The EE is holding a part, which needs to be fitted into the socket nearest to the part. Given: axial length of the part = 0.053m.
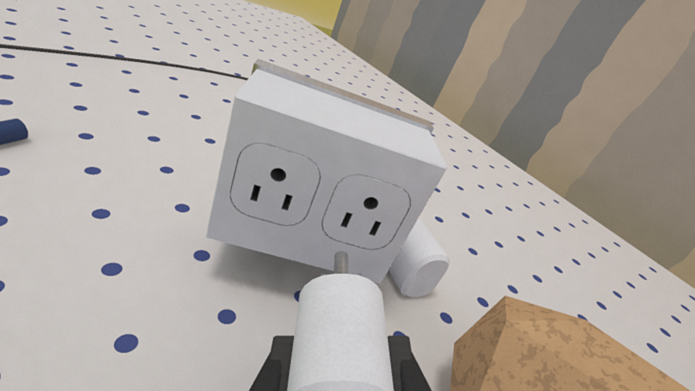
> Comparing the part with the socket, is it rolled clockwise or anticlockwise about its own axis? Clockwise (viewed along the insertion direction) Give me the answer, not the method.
anticlockwise
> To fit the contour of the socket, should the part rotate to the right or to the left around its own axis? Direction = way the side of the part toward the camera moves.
right
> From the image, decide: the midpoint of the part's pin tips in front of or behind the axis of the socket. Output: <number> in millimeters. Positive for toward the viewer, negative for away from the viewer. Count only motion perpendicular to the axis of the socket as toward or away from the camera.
-2.4
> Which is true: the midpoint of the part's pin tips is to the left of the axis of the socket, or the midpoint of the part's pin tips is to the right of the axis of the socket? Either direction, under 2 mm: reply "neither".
left
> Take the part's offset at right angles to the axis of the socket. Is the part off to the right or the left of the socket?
It's off to the left.
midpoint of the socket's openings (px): (365, 214)
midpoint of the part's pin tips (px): (341, 268)
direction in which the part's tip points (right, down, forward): [-0.01, -0.53, 0.85]
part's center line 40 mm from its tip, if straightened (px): (340, 378)
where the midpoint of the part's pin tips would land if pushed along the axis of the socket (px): (341, 220)
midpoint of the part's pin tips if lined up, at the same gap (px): (369, 262)
